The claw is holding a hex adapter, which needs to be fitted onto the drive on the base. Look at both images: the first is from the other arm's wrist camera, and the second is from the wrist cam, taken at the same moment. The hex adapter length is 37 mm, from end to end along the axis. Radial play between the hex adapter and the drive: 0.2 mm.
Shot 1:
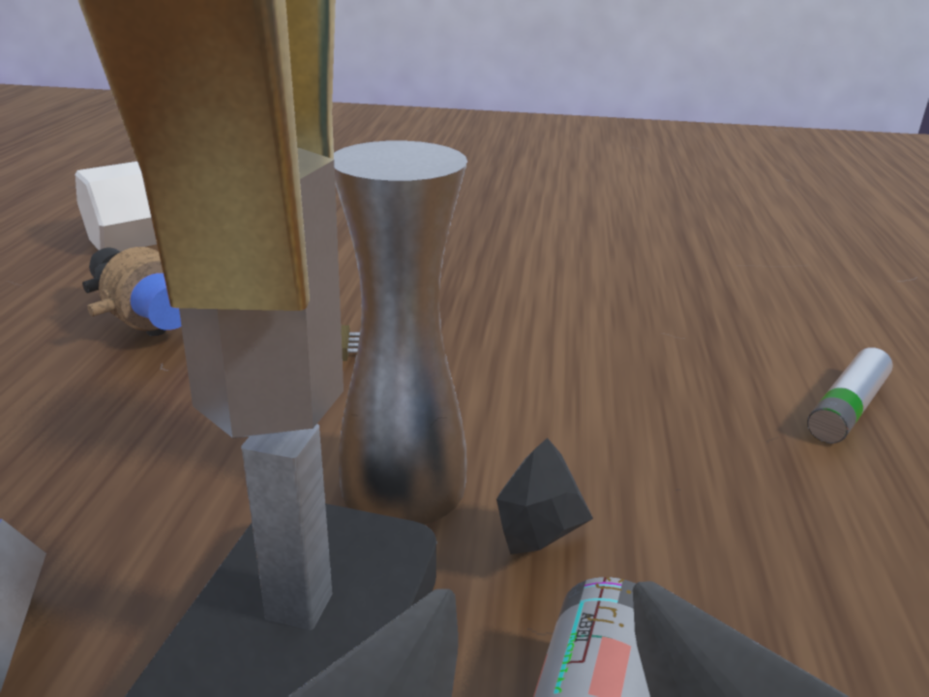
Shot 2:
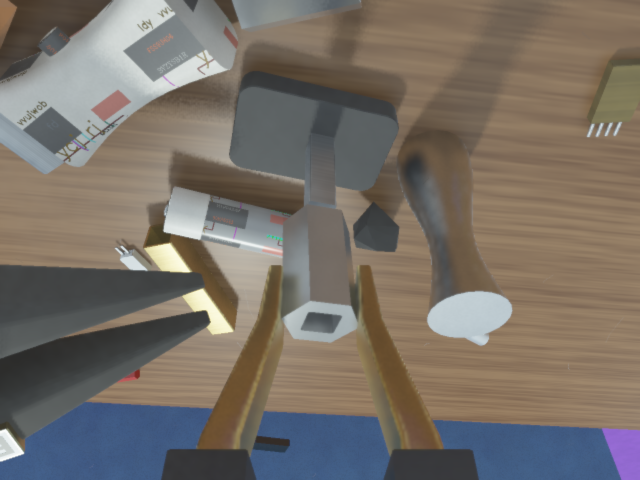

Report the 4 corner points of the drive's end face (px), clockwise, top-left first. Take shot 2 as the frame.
[309, 200], [336, 205], [329, 224], [303, 219]
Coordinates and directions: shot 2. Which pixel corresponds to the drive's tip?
[319, 212]
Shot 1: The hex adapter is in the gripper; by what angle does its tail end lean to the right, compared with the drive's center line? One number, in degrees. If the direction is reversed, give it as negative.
1
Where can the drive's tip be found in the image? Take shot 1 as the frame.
[281, 436]
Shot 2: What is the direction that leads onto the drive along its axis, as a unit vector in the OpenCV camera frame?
[0.00, -0.74, 0.67]
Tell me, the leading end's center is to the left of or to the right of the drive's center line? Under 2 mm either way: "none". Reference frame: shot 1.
none
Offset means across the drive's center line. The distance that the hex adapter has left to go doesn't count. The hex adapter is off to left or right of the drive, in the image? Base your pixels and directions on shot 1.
Left
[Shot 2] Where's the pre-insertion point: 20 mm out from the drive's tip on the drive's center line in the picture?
[319, 257]
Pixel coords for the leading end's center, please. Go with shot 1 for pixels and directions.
[270, 400]
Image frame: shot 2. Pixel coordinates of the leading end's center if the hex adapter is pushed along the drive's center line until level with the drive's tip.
[316, 211]
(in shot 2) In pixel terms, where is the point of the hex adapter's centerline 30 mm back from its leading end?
[320, 302]
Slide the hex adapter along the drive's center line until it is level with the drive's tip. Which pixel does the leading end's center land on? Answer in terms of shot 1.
[274, 439]
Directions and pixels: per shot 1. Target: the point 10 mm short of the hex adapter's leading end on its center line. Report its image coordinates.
[264, 342]
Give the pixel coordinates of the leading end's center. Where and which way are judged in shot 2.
[316, 227]
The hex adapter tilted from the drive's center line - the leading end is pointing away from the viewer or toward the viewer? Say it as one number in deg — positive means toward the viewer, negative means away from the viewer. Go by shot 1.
2
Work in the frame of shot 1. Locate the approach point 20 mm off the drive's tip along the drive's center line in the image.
[269, 325]
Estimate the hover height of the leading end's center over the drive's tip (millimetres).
7.5 mm
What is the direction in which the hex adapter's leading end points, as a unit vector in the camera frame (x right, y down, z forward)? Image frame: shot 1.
[-0.03, 0.89, 0.46]
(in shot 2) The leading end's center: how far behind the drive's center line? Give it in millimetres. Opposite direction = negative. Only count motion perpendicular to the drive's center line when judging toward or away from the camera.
-0.8
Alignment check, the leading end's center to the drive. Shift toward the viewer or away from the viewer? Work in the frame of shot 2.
Away
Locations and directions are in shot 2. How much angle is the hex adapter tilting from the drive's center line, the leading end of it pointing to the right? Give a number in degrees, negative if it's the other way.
-2
